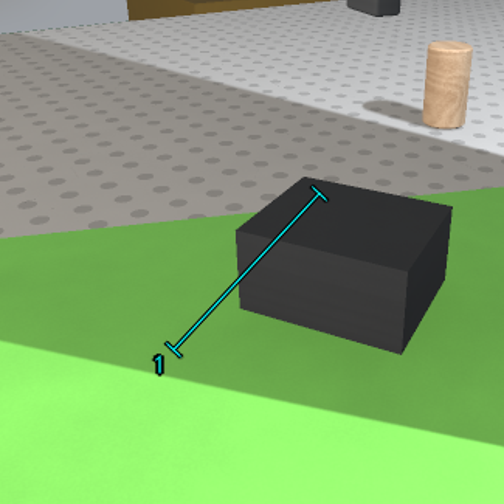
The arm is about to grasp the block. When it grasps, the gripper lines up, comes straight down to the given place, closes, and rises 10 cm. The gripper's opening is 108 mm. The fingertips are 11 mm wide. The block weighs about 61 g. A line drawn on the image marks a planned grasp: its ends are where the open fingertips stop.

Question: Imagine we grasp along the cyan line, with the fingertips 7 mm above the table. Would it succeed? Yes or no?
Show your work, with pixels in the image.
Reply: Open fingertips: [173, 349] and [319, 193]
Way in: clear.
The fingers overlap it by 21 mm from their tips.
Width at the pads: 44 mm
Once gripped, the pads press on it about 5° from head-on.
Weight: about 61 g
Center of mass: [347, 256], 27 mm horizontally from the middle of where it's gripped
The pads can hold that.
Answer: Yes
